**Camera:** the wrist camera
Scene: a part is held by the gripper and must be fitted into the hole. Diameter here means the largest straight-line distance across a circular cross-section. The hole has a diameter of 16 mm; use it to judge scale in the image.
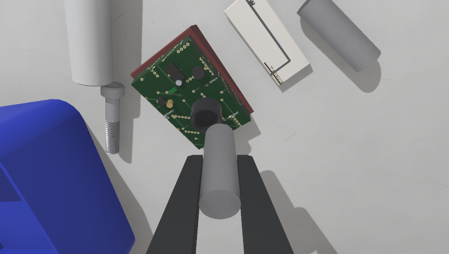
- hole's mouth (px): (206, 121)
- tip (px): (219, 136)
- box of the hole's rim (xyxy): [192, 109, 219, 131]
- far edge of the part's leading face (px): (219, 148)
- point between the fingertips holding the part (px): (219, 158)
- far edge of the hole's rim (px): (206, 131)
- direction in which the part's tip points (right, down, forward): [0.00, -0.51, 0.86]
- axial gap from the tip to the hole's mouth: 16.5 mm
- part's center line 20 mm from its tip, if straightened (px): (220, 162)
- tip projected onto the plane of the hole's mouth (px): (219, 118)
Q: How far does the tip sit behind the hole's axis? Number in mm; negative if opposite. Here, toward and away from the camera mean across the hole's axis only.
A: -2.2
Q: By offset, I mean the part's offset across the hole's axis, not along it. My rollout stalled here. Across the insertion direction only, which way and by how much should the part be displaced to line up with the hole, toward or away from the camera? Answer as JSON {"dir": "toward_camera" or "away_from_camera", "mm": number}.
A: {"dir": "away_from_camera", "mm": 2.2}
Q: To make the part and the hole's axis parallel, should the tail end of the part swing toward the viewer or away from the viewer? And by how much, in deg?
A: 7° away
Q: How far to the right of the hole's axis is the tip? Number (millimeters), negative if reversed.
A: 8.0
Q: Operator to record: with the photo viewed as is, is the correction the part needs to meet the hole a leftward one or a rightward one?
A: Leftward
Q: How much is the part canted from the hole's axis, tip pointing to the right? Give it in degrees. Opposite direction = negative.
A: 1
